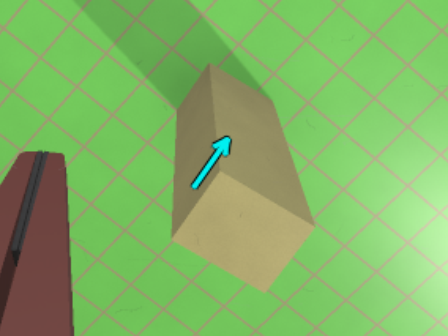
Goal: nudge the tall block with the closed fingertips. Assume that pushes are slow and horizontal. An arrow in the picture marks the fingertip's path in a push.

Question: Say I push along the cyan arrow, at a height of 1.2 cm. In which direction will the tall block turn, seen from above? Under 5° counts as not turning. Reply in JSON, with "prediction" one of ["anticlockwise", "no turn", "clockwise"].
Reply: {"prediction": "anticlockwise"}
